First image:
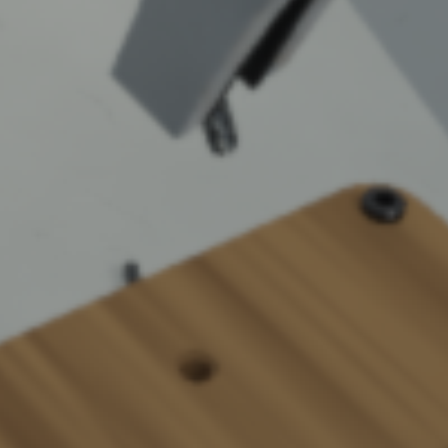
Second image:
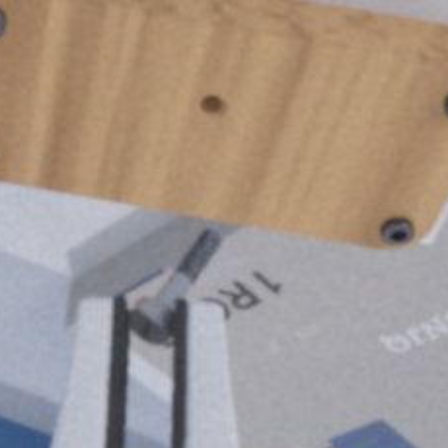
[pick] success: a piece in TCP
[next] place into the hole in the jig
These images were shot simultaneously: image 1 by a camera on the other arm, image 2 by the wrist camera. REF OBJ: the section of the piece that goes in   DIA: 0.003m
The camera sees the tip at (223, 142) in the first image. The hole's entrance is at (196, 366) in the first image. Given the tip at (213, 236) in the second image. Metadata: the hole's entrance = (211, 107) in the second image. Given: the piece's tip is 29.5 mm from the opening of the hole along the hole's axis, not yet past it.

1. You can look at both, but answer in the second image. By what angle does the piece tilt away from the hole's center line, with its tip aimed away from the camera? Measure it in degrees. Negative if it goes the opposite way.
-1

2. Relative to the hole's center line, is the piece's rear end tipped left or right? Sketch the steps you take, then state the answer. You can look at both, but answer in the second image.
Tip at (213, 236)
10 mm back along its center line: (174, 289)
If it were straight, that would be at (213, 296)
The difference has a component of 39.1 px left
At about 8.51 px/mm, that's 39.1 / 8.51 = 4.6 mm
Its rear end leans asin(4.6 / 10) = 27° that way, so its tip points right
So: left

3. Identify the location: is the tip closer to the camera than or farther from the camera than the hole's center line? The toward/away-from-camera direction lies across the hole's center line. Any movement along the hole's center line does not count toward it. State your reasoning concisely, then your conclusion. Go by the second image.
The second image: tip at (213, 236), hole at (211, 107)
The first image: tip at (223, 142), hole at (196, 366)
Let g be the gap along the axis, d the offset away from the second image's camera, and s the offset to the right in the second image
s ≈ 0.0 mm
In the second image it looks 16.3 mm out along the axis: 0.6 g + 0.8 d = 16.3
In the first image it looks 21.5 mm out along the axis: 0.71 g - 0.35 d + 0.61 s = 21.5
Solving: g = 29.4 mm, d = -1.7 mm
So: closer
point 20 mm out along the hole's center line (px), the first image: (223, 226)
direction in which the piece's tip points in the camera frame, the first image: [0.22, 0.33, 0.92]
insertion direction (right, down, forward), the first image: [-0.07, 0.66, 0.74]
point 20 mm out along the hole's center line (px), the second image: (212, 196)
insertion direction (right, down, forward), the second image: [0.13, -0.64, 0.76]
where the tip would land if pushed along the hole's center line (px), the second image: (211, 97)
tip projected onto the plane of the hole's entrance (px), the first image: (183, 357)

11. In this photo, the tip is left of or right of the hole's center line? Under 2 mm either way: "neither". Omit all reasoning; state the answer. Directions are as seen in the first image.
neither

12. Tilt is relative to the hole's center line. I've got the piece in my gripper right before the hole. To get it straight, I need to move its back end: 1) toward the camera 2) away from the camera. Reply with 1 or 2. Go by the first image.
2

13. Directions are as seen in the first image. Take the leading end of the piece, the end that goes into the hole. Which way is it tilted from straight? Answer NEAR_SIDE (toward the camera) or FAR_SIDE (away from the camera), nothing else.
FAR_SIDE
